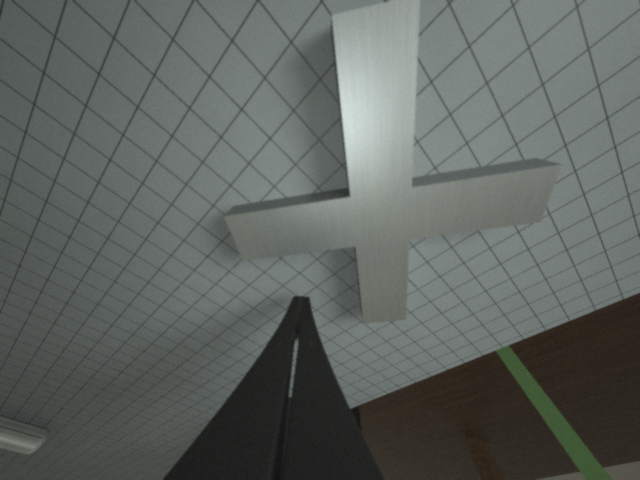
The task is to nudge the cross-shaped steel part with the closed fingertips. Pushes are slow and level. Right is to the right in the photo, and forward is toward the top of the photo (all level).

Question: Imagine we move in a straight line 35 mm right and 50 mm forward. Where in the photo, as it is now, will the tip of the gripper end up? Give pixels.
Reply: (372, 221)

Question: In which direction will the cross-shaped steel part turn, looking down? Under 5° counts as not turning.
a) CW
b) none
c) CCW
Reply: b
